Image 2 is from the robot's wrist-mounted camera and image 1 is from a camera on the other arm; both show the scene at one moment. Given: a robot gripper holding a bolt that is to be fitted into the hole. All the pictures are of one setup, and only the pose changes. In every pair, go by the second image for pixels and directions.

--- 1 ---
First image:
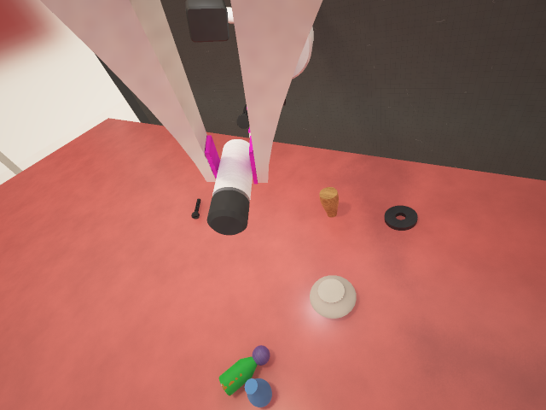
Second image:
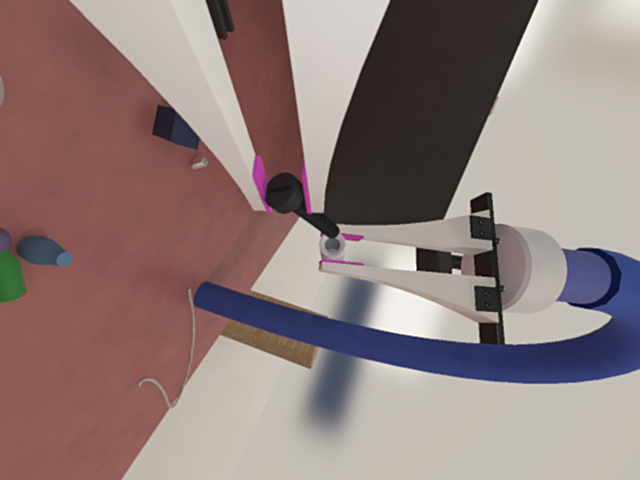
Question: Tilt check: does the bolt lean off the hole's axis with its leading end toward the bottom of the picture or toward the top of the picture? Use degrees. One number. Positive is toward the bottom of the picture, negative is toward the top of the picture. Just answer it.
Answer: 4

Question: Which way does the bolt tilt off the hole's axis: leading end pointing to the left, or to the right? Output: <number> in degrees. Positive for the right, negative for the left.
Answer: 24
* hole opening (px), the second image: [332, 244]
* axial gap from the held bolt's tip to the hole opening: 27 mm

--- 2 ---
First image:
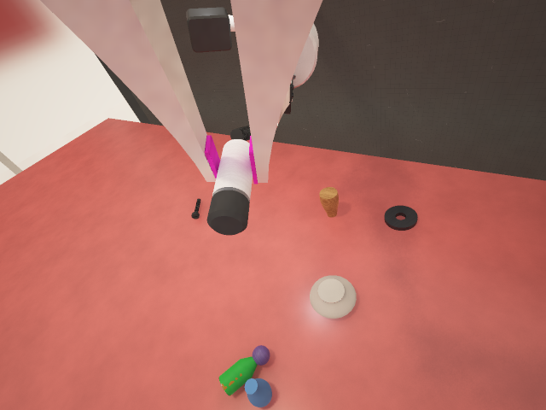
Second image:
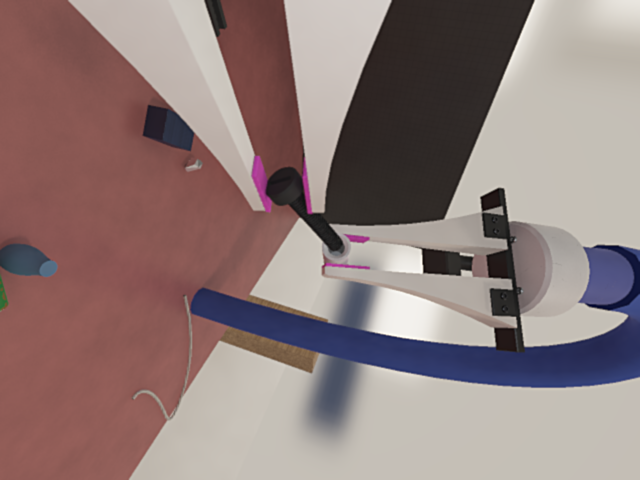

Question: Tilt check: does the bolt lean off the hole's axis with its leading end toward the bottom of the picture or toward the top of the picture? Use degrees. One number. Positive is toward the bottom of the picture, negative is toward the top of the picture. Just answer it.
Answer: 17

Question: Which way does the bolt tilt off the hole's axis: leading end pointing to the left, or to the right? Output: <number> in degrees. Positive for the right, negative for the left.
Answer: 26
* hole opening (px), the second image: [336, 246]
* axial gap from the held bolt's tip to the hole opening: 14 mm

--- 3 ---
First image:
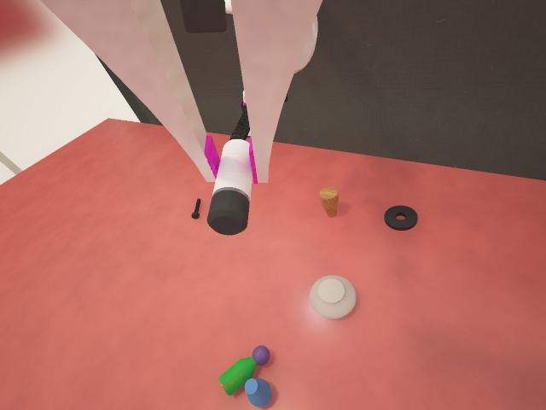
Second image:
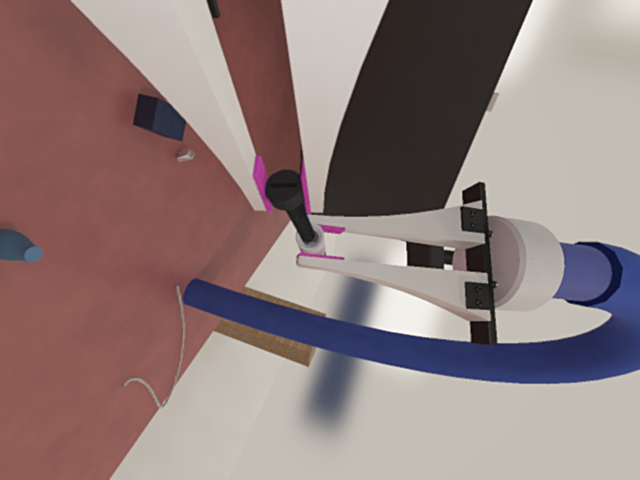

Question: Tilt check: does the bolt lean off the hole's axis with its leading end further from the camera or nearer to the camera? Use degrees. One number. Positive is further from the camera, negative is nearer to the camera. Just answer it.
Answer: -8

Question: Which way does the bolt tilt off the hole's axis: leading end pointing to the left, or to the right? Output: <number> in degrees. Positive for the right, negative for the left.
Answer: 4
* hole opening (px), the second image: [309, 236]
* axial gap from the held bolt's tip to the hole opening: 9 mm

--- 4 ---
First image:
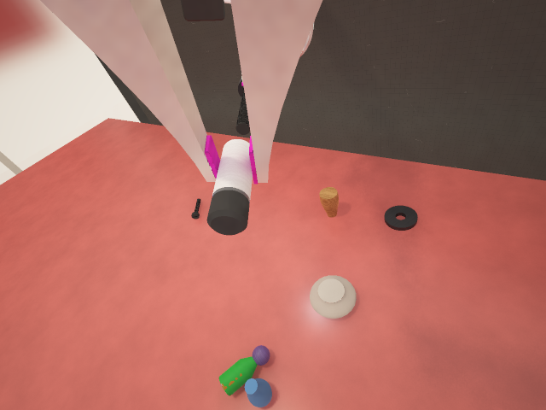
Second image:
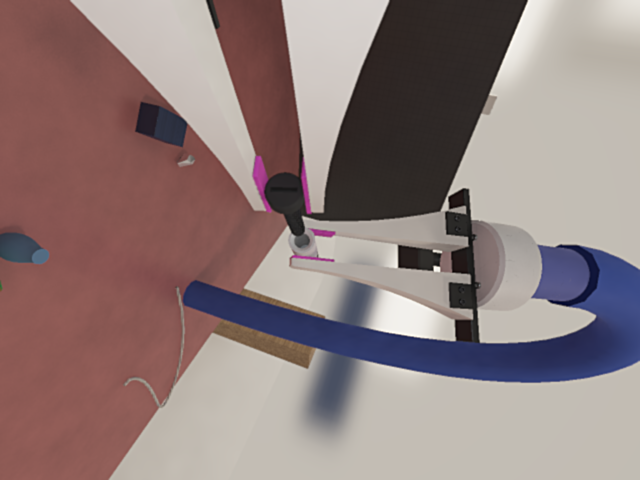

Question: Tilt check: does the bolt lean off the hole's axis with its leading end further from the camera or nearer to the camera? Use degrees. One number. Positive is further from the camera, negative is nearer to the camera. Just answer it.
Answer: 0

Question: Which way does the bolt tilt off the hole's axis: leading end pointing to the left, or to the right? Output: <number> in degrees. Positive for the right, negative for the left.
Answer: 0
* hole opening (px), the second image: [301, 239]
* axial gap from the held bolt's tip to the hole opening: 20 mm
